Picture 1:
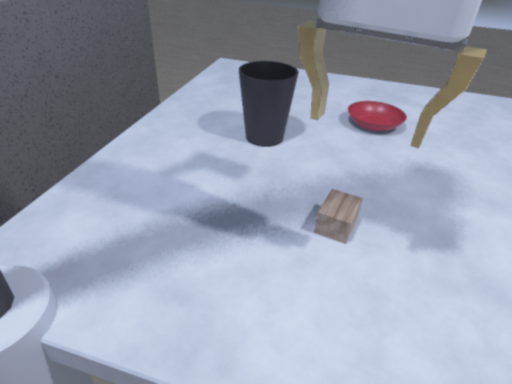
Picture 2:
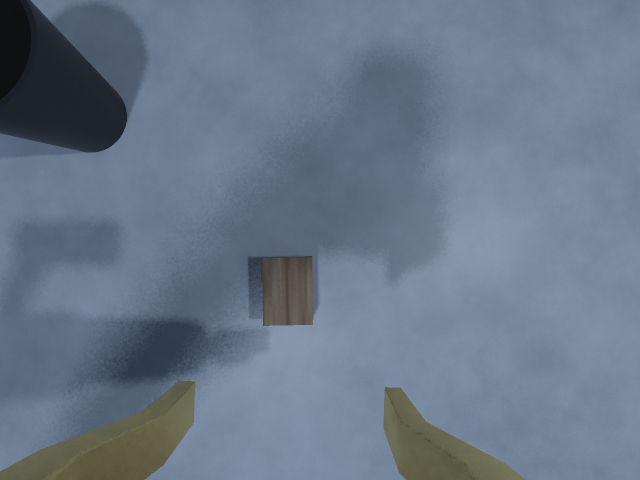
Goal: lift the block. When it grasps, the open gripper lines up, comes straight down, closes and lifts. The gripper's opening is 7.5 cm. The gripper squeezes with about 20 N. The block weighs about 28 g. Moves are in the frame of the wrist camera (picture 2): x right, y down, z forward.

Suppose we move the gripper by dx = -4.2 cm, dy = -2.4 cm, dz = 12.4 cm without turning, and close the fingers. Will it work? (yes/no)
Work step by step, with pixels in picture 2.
Open fingertips: (198, 293) and (298, 296)
Their height above the table: 1.0 cm
Way in: a finger hits the block at (306, 288).
Answer: no
